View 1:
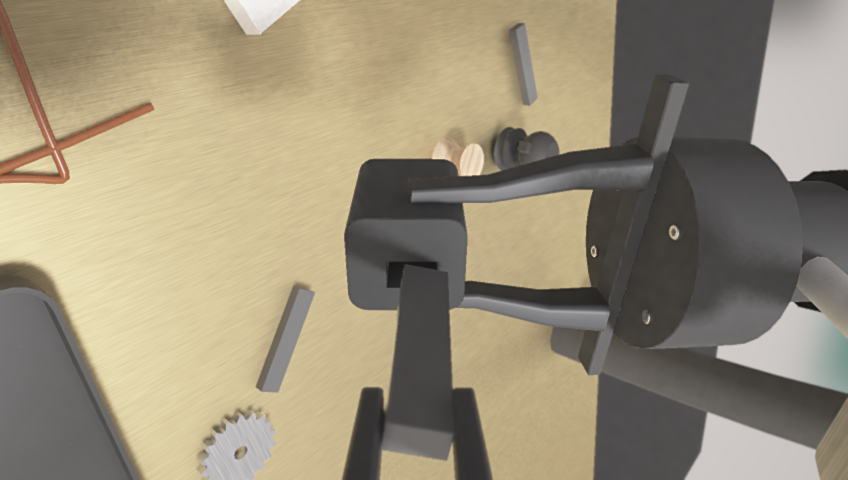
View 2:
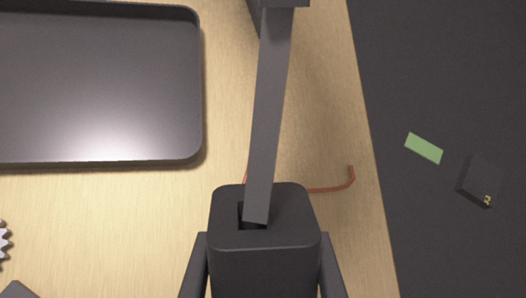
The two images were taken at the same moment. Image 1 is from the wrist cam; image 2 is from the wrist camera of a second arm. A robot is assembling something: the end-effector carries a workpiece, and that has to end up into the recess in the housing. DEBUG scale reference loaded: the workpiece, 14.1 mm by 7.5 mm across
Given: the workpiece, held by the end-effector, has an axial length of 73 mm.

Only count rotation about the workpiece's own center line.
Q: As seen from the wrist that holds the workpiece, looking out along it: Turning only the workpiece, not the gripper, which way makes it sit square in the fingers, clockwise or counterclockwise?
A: Counterclockwise
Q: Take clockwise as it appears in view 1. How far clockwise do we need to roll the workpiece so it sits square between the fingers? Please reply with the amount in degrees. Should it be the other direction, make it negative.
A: -10.5
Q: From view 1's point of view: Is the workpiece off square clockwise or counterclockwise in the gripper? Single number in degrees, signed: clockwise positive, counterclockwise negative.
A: 10.5
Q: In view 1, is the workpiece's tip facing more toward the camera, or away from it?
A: Away
